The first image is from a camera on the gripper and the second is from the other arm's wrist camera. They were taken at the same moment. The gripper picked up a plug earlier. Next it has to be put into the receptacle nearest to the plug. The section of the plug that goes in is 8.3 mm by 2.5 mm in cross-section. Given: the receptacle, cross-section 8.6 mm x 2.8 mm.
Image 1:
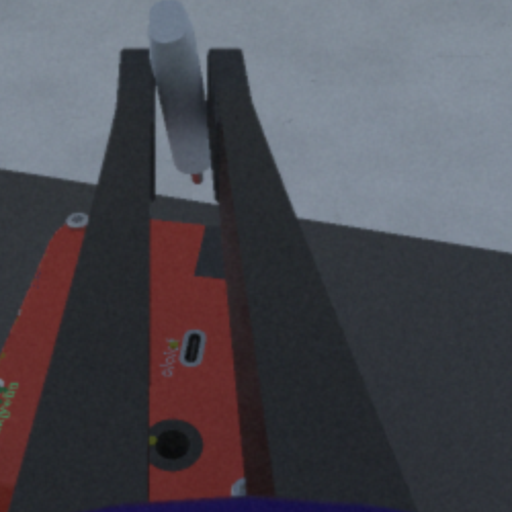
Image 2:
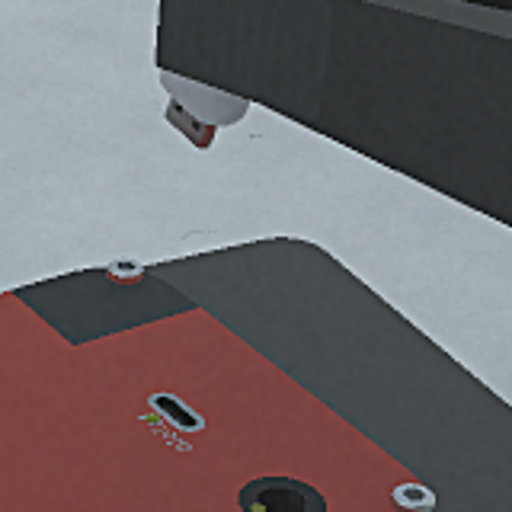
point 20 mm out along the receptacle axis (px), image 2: (192, 295)
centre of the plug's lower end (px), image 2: (187, 130)
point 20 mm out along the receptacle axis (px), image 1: (191, 275)

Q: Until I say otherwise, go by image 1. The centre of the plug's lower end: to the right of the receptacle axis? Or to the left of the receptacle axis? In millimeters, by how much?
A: 1.4 mm right

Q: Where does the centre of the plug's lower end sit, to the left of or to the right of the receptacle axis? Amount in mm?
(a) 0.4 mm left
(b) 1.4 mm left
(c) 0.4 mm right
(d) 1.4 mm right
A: d
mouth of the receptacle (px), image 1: (192, 347)
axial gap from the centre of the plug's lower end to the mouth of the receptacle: 42.7 mm
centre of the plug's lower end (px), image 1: (197, 167)
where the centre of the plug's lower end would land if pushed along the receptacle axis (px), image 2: (153, 390)
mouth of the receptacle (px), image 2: (176, 412)

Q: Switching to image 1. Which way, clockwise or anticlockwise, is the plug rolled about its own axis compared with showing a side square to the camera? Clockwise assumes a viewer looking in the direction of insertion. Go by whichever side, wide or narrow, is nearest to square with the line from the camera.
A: clockwise
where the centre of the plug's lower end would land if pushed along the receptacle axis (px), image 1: (199, 326)

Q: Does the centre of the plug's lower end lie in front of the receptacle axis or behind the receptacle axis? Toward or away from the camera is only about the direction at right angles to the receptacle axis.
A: behind

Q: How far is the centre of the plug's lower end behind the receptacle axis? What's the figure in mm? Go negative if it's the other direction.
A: 6.2
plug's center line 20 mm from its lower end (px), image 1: (184, 107)

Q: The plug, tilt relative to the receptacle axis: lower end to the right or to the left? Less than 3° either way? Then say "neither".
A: right

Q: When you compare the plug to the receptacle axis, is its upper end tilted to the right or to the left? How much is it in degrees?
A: 6° left

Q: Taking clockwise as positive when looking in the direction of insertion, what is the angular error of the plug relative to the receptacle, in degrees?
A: -11°

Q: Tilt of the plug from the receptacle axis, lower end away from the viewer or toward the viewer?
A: away

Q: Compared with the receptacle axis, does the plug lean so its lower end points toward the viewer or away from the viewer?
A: away

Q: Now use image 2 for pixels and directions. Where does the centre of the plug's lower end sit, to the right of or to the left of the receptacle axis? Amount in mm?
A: 3.8 mm left

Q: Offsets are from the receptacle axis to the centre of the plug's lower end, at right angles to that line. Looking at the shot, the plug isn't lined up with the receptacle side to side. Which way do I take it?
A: Right
